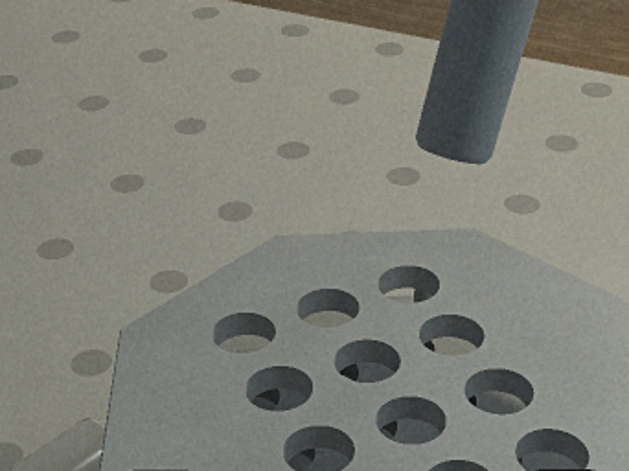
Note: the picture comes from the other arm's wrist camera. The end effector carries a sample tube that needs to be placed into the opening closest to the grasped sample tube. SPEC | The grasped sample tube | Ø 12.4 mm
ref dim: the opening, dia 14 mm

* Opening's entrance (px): (410, 419)
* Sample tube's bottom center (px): (451, 153)
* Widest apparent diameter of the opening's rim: 70 px
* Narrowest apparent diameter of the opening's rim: 48 px
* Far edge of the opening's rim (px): (412, 396)
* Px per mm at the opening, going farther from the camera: 3.5
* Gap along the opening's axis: 56.1 mm
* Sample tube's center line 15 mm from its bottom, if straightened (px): (459, 57)
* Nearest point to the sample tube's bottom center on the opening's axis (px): (427, 155)
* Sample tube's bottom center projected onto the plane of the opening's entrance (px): (430, 417)

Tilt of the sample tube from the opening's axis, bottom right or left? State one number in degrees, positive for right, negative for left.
-12

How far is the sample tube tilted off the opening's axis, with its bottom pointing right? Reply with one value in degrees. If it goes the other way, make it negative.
-12

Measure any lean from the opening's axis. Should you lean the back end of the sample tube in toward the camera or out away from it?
toward

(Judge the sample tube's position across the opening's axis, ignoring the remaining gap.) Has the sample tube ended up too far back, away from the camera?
Yes
